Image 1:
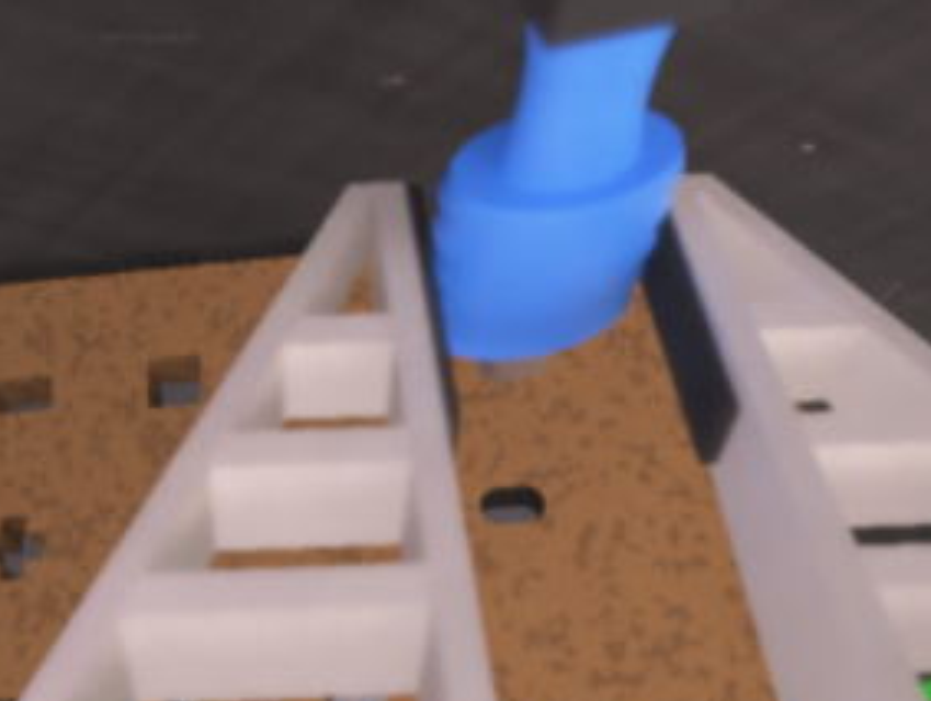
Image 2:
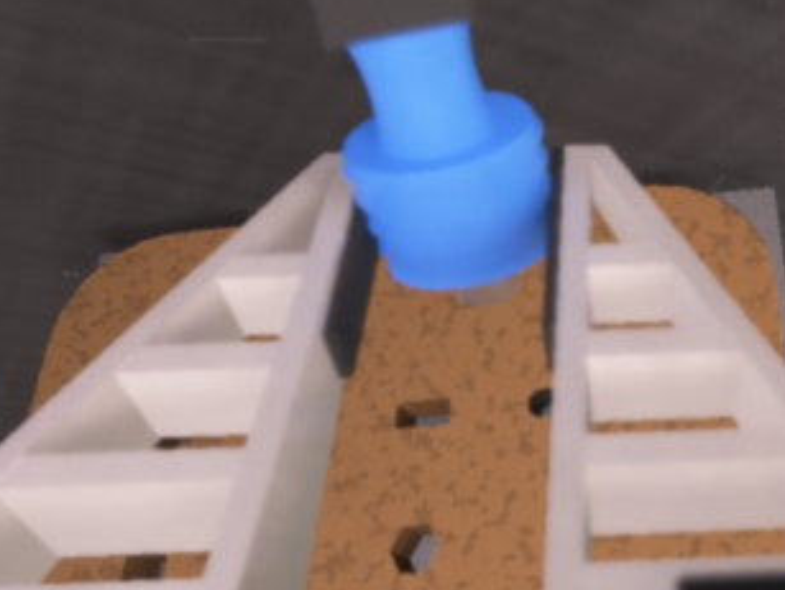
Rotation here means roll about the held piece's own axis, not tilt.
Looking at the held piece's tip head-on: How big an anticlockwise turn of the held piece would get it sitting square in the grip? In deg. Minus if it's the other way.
+12
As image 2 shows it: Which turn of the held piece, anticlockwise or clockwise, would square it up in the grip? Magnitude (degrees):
Clockwise, 12°
